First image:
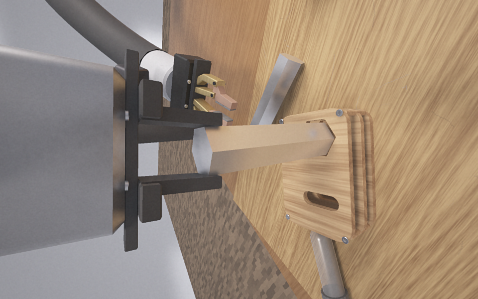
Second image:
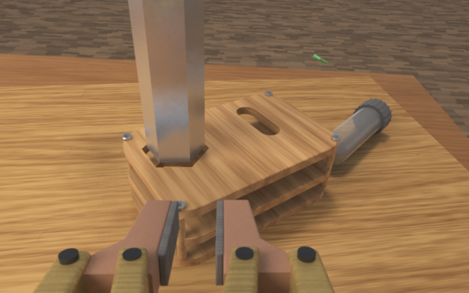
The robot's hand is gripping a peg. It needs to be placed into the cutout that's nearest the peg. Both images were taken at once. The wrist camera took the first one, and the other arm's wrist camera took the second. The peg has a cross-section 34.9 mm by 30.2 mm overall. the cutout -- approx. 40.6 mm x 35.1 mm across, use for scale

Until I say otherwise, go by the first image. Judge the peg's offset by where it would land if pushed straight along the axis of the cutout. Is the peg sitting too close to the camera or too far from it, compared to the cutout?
Too close

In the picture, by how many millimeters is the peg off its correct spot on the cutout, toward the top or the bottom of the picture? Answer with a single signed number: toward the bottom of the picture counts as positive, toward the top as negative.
+1.2 mm

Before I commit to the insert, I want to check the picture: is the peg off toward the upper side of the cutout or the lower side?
It's off toward the lower side in the picture.
